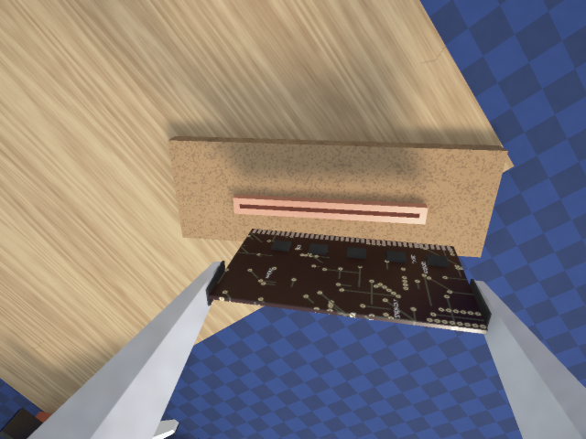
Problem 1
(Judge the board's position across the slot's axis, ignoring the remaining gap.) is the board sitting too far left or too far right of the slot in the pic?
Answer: too far right
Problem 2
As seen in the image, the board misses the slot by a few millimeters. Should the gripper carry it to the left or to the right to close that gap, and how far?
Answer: To the left, 9.6 mm
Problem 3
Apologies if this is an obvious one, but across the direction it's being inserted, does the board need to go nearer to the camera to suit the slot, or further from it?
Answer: nearer
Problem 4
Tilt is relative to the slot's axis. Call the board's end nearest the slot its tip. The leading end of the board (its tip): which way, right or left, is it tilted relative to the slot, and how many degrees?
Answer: Right, 3.1°
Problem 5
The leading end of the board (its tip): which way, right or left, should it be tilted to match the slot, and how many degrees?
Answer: Left, 3.1°
